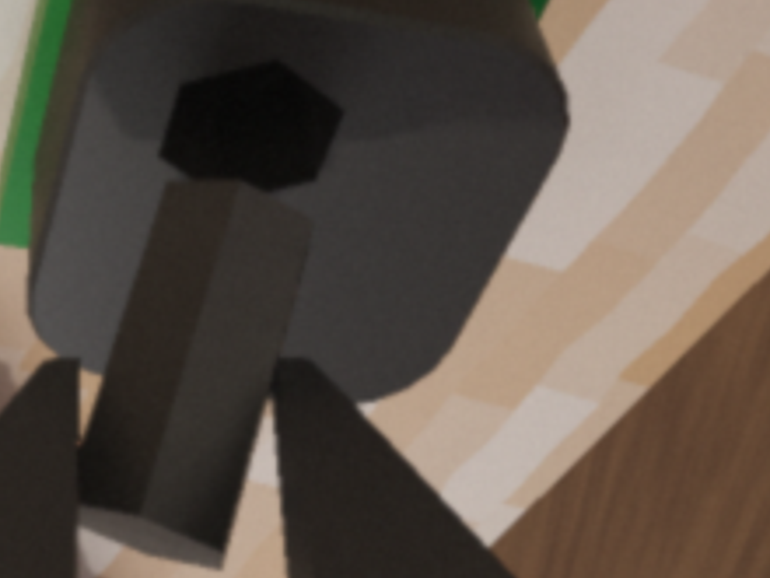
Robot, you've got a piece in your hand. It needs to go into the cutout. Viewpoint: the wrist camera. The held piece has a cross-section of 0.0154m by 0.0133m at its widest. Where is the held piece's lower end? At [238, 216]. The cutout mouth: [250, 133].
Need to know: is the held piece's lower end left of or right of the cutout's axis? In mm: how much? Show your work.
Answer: Tip at [238, 216], cutout at [250, 133]
Gap along the axis ≈ 6.7 mm
Pushed straight in, it lands at [233, 166]
Its miss has a component of 20.9 px left
Scale that way ≈ 10.79 px/mm
Offset = 20.9 / 10.79 = 1.9 mm
Final answer: left, 1.9 mm
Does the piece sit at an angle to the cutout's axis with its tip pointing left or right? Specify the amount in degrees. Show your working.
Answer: Tip at [238, 216]
20 mm back along its center line: [175, 428]
If it were straight, that would be at [258, 394]
The difference has a component of 88.8 px left
At about 12.3 px/mm, that's 88.8 / 12.3 = 7.2 mm
Its rear end leans asin(7.2 / 20) = 21° that way, so its tip points right
Final answer: right, 21°
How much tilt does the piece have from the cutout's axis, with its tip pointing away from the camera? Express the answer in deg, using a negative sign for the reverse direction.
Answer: -21
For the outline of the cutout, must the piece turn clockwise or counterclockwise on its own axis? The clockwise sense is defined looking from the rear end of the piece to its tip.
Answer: clockwise
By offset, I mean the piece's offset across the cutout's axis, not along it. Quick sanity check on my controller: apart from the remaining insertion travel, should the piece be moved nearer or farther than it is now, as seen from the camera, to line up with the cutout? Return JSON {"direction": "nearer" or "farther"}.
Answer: {"direction": "nearer"}
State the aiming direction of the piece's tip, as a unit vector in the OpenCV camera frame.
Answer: [0.31, -0.84, 0.45]
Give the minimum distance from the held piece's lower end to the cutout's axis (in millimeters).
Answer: 4.3 mm
